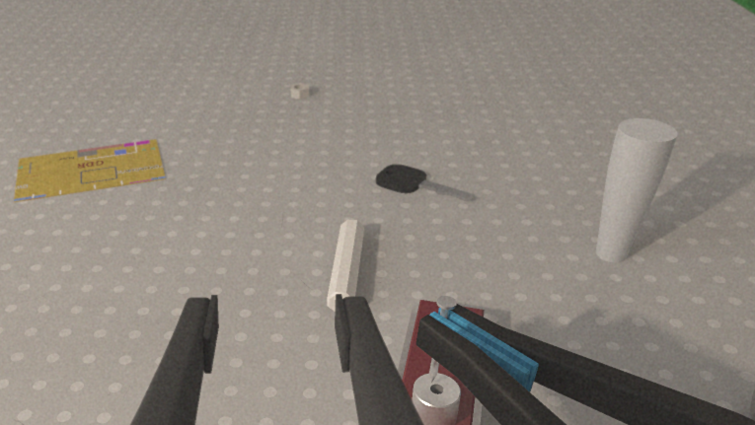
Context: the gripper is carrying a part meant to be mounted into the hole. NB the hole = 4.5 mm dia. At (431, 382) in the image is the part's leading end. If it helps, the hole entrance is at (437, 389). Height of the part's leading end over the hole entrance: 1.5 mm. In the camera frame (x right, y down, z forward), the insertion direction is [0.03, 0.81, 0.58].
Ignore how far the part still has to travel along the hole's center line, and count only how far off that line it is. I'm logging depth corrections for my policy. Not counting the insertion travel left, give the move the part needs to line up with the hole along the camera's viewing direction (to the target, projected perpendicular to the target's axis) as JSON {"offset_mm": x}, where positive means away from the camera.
{"offset_mm": -1.3}
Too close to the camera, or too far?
Too far.
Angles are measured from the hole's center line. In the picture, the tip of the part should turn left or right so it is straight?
right
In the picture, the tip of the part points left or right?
left
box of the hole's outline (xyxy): [430, 384, 444, 394]
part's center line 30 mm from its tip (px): (444, 312)
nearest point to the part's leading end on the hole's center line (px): (437, 386)
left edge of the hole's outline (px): (430, 387)
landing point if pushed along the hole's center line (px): (431, 385)
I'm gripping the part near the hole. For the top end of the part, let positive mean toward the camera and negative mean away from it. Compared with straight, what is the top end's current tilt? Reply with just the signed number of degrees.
-3
